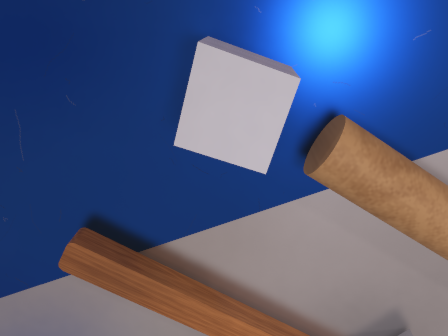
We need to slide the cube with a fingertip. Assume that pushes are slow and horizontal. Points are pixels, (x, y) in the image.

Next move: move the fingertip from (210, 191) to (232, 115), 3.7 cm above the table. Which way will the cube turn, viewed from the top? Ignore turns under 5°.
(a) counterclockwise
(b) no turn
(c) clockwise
b
